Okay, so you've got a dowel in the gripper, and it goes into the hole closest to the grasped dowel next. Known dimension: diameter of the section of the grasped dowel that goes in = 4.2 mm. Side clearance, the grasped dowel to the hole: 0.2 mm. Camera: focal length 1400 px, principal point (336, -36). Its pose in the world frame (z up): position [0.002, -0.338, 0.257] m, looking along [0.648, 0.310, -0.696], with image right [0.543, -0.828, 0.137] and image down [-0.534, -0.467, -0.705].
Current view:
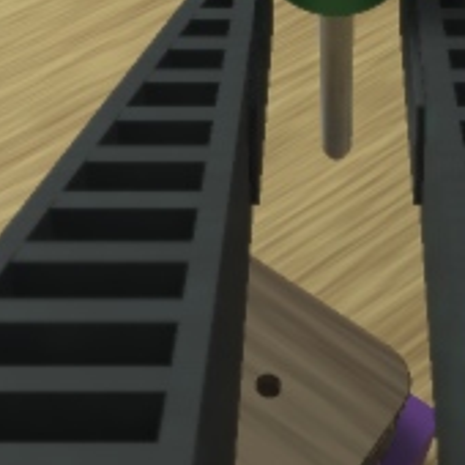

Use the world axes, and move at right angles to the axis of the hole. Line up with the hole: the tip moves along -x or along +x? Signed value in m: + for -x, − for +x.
-0.0011

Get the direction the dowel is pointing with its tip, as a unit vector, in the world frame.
[0.14, -0.07, -0.99]

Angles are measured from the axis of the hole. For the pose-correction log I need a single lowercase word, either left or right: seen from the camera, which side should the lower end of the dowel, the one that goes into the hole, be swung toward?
left

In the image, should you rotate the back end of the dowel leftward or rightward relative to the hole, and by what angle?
Rightward, 7°

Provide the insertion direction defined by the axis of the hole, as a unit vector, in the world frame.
[0.00, 0.00, -1.00]

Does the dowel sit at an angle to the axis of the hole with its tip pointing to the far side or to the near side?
Far side

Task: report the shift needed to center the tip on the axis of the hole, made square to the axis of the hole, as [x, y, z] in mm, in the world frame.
[1.1, 3.4, 0.0]

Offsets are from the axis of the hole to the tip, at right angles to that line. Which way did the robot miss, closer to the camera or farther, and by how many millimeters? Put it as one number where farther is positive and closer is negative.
-2.3 mm

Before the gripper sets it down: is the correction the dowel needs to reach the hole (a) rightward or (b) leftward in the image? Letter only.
b

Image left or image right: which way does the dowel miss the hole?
Image right

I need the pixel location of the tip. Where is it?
(336, 154)

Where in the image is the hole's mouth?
(268, 385)

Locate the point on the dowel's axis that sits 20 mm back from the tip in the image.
(336, 66)

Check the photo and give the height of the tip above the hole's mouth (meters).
0.0688 m

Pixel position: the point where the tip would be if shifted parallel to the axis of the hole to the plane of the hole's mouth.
(281, 401)
